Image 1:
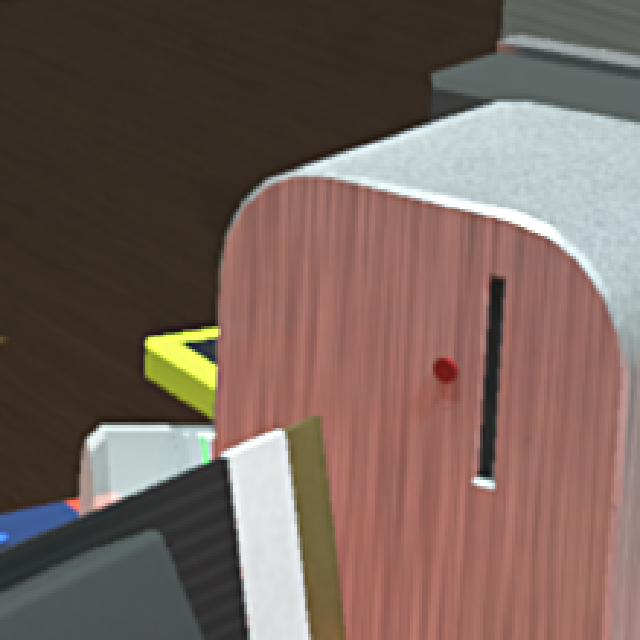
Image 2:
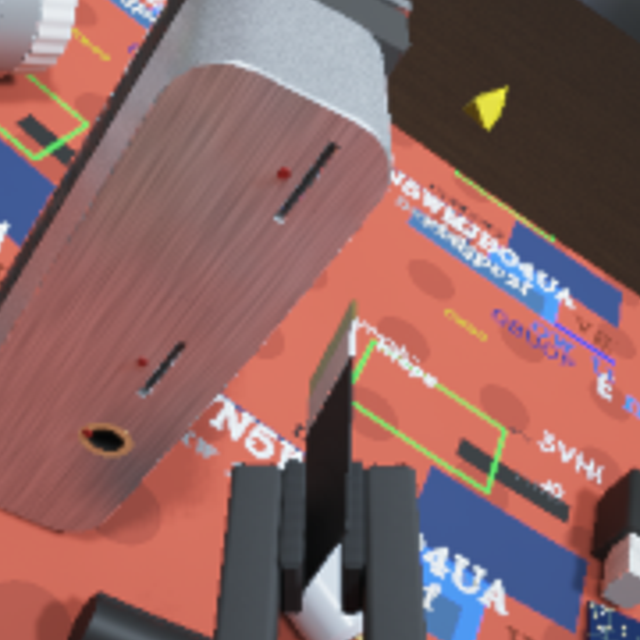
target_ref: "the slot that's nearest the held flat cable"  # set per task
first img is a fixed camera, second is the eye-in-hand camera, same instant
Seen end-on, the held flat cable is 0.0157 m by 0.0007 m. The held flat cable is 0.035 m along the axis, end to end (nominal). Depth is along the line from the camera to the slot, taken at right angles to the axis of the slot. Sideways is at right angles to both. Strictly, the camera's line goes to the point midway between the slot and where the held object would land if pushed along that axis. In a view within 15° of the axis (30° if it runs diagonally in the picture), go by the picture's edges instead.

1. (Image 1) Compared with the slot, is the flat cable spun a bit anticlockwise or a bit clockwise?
anticlockwise
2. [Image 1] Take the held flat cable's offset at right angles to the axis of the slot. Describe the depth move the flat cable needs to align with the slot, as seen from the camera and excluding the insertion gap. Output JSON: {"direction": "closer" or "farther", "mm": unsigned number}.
{"direction": "farther", "mm": 4}
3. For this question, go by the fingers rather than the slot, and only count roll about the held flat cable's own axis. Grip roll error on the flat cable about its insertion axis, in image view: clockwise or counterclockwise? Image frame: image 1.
clockwise
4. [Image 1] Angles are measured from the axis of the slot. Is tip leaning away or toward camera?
toward
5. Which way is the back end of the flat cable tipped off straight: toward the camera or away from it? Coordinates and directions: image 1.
The back end is tipped away from the camera.
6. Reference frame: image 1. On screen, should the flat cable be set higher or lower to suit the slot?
higher
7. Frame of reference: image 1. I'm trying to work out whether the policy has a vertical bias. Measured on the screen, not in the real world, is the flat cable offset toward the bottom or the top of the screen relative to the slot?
Bottom
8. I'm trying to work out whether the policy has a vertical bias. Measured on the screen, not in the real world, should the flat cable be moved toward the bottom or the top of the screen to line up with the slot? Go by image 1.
Top
